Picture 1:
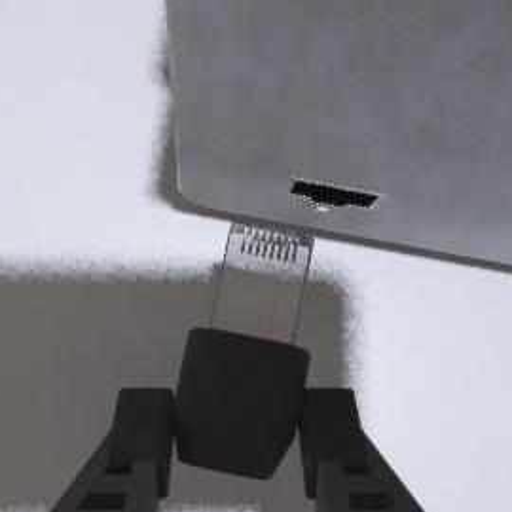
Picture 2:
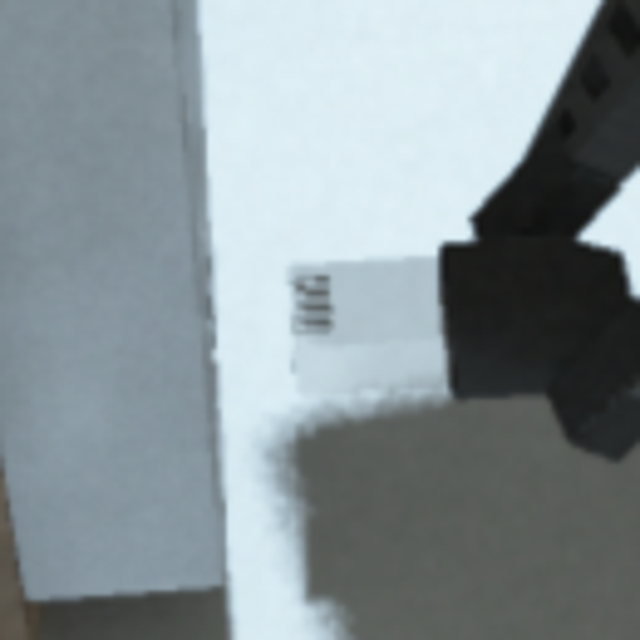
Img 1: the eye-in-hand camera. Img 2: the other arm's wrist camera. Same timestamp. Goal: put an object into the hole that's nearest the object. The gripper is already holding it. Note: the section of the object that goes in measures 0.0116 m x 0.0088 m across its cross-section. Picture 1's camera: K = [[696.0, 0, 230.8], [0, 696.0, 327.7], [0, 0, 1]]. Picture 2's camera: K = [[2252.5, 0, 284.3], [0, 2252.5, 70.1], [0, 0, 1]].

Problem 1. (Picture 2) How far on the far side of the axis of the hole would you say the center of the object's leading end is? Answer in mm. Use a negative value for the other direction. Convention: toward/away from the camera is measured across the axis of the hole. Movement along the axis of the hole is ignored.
-7

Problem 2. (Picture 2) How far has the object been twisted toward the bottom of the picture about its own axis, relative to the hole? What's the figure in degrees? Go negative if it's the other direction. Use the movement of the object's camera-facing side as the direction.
3

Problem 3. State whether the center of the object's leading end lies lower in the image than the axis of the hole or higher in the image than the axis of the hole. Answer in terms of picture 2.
Lower

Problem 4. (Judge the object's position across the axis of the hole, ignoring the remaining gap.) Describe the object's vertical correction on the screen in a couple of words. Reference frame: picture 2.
Move it up

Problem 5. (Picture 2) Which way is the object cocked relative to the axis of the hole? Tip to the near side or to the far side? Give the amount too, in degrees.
Far side, 2°

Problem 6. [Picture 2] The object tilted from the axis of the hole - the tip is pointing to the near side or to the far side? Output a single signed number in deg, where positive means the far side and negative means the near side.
2

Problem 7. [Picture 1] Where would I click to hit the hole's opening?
(332, 194)

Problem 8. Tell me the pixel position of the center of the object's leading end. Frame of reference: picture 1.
(271, 235)

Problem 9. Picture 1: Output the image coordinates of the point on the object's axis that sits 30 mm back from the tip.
(228, 447)

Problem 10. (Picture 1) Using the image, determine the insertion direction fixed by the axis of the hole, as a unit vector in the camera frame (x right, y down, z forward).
[0.17, -0.98, 0.09]

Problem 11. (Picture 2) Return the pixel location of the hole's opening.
(209, 298)

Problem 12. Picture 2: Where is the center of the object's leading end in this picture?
(291, 329)

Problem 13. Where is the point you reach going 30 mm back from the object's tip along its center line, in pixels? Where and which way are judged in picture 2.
(597, 310)

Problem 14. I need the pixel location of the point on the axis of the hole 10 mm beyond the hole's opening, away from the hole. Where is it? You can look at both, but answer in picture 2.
(307, 291)

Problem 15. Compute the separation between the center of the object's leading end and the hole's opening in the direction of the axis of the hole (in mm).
8 mm

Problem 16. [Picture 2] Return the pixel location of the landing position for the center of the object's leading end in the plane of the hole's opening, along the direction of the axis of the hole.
(210, 335)

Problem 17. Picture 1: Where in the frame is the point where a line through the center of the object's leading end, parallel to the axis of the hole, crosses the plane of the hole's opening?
(281, 180)

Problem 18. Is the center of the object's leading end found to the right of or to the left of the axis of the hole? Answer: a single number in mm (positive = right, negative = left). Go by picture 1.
-8

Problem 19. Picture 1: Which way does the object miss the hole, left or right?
left
